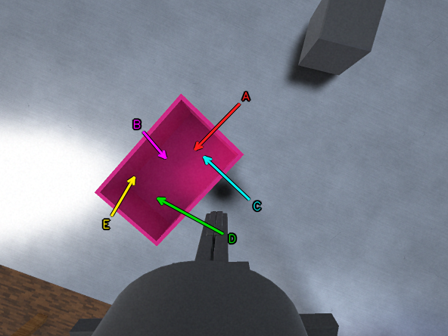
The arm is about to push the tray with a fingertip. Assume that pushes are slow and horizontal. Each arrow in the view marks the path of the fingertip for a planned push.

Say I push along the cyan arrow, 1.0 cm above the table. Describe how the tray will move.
It slides, and turns counterclockwise by about 25° (seen from above).
